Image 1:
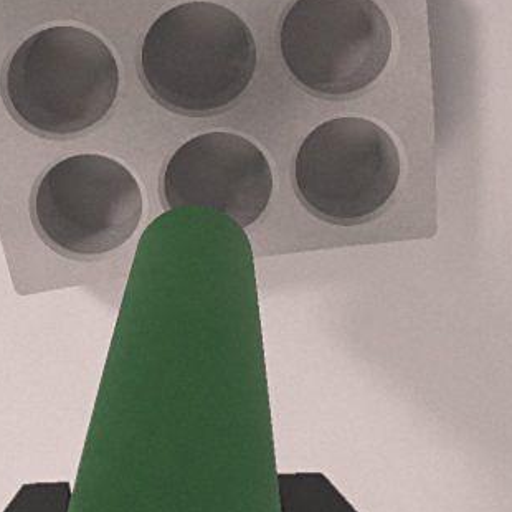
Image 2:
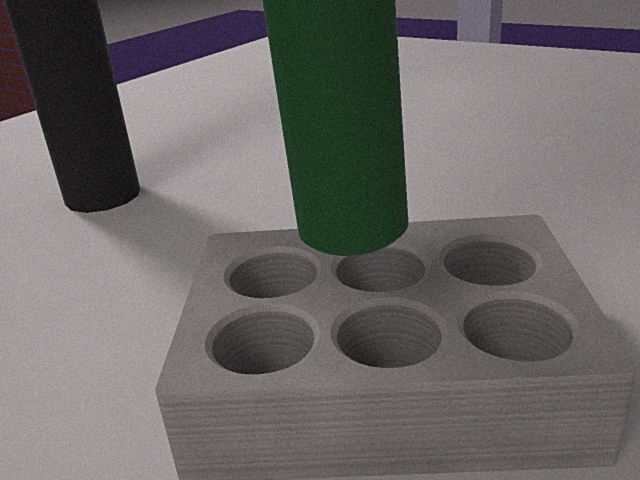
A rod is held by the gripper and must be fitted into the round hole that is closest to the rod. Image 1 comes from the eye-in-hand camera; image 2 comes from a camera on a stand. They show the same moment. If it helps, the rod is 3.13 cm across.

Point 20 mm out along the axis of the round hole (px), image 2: (387, 278)
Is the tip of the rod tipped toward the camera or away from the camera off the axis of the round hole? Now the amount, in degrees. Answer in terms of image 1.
0.3° away
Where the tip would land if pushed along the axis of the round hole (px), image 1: (191, 213)
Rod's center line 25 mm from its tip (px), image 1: (191, 294)
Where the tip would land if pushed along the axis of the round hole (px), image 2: (360, 346)
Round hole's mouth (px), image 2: (388, 329)
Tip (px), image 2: (353, 231)
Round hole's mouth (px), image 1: (218, 185)
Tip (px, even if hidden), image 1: (194, 258)
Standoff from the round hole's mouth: 41.2 mm
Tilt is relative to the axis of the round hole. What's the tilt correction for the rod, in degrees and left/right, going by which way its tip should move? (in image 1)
2.6° left
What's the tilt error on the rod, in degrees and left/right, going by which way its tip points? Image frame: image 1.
2.6° right
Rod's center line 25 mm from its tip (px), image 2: (344, 148)
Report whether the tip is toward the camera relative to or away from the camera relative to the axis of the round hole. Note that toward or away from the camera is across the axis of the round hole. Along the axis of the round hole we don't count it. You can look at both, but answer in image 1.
Away
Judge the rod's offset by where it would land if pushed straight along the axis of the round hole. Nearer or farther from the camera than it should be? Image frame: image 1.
farther
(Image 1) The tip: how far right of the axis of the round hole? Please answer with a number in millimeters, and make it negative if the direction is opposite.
-9.3
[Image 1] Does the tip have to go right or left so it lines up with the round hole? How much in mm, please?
9.3 mm right
